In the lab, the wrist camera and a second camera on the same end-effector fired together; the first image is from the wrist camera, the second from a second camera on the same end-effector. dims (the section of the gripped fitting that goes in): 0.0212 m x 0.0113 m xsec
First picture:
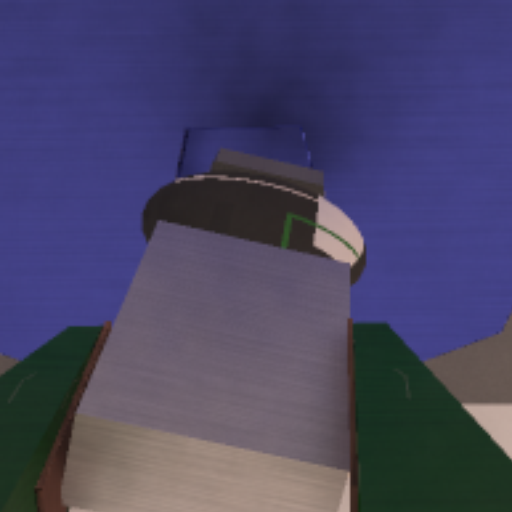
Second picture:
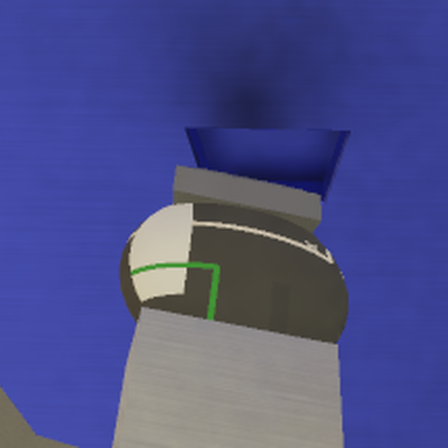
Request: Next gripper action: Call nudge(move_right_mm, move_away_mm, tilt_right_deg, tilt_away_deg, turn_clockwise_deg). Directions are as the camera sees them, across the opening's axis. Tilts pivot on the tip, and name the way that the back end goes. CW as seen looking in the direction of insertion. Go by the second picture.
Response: nudge(3.8, -0.2, -1, 1, -14)
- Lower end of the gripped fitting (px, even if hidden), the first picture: (266, 184)
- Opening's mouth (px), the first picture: (244, 169)
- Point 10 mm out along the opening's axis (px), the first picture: (239, 193)
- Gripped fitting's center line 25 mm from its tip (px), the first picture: (250, 257)
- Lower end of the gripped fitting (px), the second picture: (240, 193)
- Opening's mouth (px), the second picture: (267, 166)
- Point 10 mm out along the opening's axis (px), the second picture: (265, 210)
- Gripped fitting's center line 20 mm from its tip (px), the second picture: (235, 292)
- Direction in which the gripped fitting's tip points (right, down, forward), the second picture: [0.00, -0.45, 0.89]
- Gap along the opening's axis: 6 mm
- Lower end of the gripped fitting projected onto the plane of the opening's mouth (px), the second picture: (243, 166)
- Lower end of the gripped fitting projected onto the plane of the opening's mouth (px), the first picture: (268, 169)

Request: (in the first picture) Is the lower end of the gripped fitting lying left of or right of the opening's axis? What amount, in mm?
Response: 4 mm right

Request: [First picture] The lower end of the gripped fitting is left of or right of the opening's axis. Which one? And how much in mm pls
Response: 4 mm right
